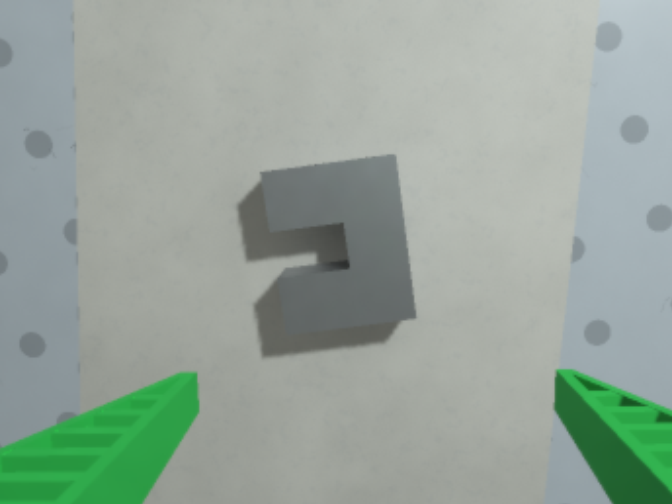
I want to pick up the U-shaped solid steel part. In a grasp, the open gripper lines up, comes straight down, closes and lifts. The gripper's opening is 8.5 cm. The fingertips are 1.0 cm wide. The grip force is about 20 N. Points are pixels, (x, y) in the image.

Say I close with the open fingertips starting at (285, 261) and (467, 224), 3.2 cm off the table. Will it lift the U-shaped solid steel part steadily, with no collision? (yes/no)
no
